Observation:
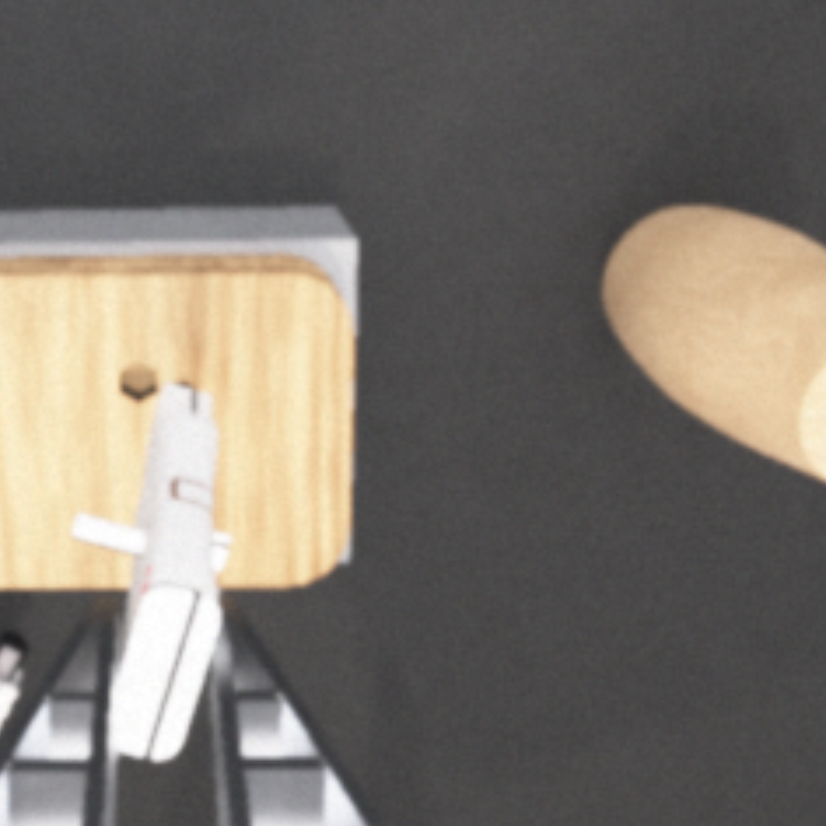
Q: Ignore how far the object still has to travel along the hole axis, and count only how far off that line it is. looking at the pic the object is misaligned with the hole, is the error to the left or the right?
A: to the right

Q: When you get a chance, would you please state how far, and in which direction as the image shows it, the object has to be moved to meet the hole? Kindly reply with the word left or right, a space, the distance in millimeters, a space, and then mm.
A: left 6.9 mm

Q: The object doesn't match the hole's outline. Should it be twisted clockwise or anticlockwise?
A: anticlockwise

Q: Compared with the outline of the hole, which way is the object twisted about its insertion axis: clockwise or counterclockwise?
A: It's twisted clockwise.

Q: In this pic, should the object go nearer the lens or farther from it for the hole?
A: Nearer

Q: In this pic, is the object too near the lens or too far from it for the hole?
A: Too far

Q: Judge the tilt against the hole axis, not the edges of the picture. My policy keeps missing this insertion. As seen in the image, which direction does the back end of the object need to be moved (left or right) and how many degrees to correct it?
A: Right, 3 degrees
